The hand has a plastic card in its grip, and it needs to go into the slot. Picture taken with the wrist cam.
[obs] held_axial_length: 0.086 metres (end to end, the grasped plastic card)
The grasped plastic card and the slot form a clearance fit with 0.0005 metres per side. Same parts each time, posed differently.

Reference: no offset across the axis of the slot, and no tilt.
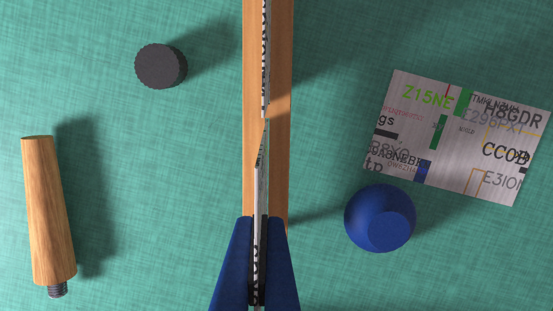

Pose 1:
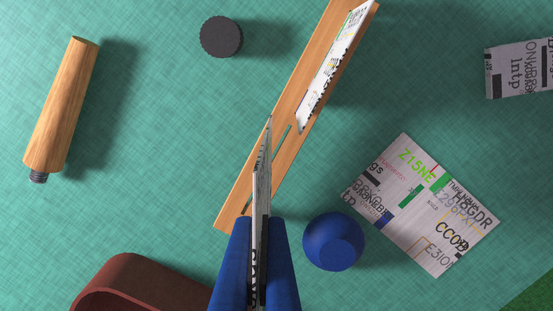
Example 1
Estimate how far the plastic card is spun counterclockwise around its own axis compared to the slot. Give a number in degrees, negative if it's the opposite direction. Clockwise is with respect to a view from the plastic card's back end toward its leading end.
+27

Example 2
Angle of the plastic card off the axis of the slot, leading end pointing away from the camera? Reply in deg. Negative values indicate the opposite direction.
0

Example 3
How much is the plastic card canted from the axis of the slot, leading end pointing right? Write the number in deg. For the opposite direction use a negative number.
0

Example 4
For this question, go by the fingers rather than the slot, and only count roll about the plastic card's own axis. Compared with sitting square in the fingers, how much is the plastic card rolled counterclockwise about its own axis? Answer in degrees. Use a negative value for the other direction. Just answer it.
0

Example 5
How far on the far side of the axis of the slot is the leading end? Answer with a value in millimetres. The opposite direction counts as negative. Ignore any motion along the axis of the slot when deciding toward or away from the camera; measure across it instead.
-7

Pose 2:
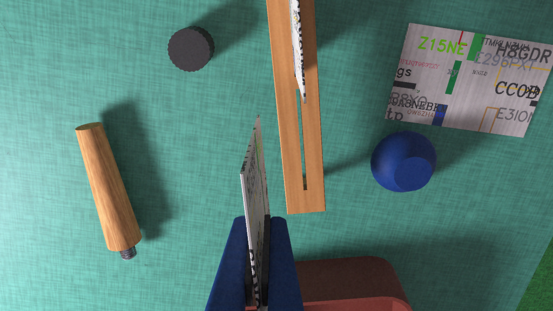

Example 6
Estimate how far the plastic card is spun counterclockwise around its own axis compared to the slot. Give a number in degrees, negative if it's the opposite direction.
0

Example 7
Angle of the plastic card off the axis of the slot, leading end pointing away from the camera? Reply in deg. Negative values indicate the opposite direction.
+8

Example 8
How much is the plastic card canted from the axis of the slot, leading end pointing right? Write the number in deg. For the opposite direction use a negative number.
0

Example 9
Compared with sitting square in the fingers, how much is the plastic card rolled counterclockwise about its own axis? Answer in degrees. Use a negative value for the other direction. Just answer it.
+6

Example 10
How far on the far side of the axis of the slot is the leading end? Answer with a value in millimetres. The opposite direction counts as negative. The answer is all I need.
+4

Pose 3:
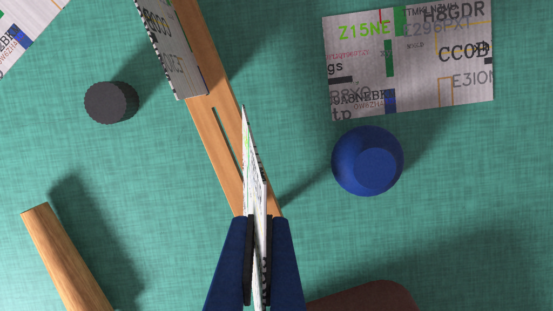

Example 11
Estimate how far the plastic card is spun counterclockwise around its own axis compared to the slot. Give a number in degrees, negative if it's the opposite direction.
-22

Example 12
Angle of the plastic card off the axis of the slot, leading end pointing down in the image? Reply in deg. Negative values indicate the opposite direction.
-8

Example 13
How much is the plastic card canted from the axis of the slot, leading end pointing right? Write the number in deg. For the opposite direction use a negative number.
-9

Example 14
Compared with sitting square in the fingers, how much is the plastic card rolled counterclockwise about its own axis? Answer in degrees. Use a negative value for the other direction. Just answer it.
0

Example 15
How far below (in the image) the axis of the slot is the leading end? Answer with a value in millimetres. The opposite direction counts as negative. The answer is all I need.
-1

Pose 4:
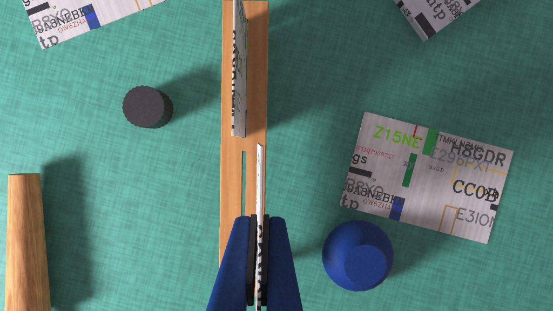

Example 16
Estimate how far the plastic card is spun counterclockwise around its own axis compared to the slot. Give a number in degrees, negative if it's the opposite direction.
0

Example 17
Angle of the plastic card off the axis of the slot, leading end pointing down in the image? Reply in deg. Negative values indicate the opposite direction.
0

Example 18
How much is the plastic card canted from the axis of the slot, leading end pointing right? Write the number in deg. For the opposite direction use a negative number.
-3

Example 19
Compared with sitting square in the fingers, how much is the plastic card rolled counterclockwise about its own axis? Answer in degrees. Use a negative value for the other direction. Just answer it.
0

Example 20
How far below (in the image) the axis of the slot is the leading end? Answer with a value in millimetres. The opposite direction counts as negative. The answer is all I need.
-4

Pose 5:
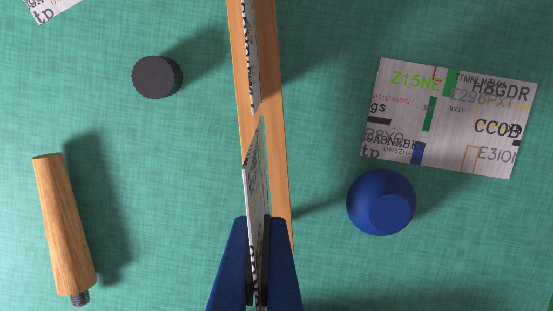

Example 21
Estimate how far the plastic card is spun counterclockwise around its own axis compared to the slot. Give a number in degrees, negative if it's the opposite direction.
0

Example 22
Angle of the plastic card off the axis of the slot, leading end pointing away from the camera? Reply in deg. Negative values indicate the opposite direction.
0

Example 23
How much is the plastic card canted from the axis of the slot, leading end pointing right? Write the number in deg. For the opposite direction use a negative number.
0

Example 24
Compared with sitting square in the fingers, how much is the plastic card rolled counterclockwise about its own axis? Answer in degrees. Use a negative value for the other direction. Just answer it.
+6
